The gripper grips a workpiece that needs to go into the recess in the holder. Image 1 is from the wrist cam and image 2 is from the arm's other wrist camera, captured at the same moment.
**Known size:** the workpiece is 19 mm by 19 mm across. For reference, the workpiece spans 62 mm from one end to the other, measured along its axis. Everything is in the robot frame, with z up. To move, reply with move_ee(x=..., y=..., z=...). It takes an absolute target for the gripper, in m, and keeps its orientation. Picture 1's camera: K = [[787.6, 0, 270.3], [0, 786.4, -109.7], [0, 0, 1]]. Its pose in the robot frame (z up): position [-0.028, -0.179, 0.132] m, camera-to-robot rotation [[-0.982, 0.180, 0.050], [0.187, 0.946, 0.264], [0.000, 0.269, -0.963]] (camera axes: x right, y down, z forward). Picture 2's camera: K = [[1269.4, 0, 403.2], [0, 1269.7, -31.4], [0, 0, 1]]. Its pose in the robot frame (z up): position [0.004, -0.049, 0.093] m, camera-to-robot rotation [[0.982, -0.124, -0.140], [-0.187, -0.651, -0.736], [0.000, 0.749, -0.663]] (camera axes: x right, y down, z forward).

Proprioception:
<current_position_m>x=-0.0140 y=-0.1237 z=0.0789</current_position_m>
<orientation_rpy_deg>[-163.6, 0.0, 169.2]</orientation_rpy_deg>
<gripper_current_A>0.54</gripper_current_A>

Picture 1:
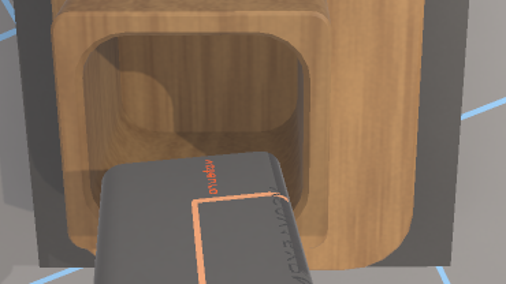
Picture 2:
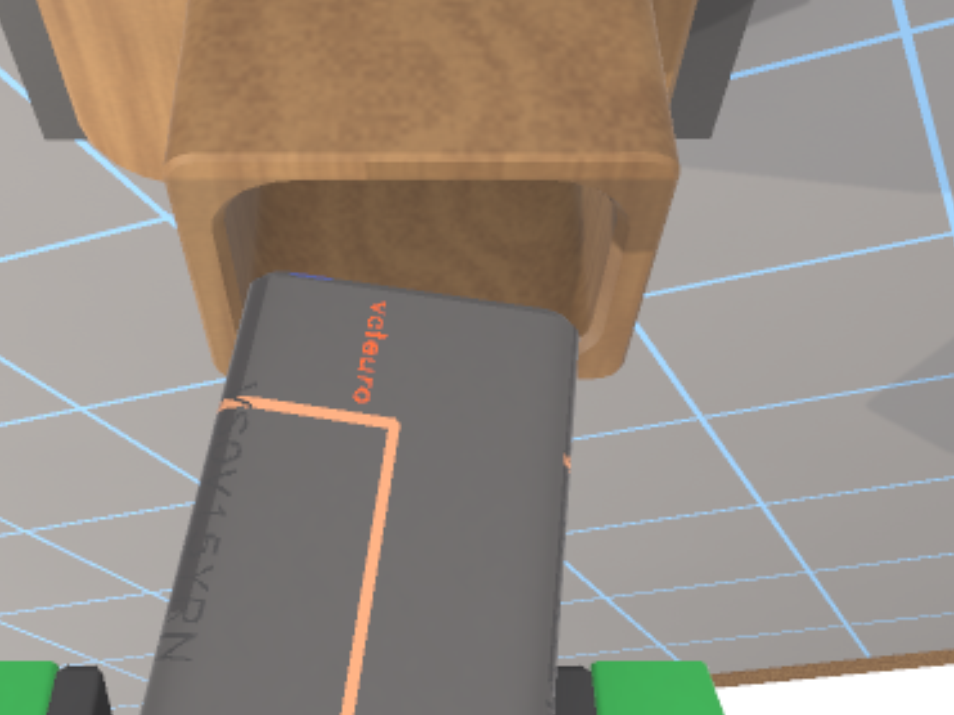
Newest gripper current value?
0.54 A
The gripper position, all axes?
x=-0.0140 y=-0.1237 z=0.0789
